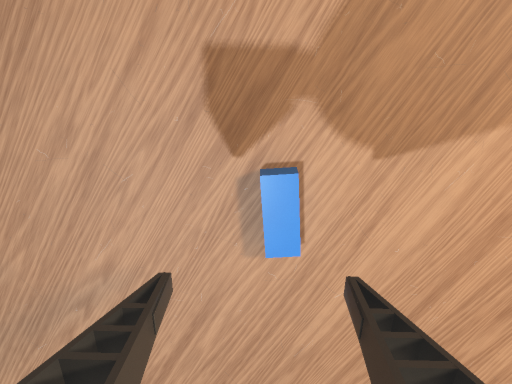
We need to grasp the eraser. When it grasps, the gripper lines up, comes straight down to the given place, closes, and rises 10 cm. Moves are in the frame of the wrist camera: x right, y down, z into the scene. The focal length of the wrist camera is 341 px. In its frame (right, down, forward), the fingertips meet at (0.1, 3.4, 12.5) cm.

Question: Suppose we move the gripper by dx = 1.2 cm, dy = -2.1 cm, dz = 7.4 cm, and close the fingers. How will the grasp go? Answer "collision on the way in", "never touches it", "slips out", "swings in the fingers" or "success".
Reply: success

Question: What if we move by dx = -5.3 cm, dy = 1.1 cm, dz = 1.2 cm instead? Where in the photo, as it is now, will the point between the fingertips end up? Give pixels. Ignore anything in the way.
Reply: (125, 304)

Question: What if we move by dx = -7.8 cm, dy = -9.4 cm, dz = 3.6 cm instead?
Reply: (92, 62)

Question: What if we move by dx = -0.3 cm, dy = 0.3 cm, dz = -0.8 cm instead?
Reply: (249, 300)

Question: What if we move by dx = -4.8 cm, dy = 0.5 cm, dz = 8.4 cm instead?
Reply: (178, 255)
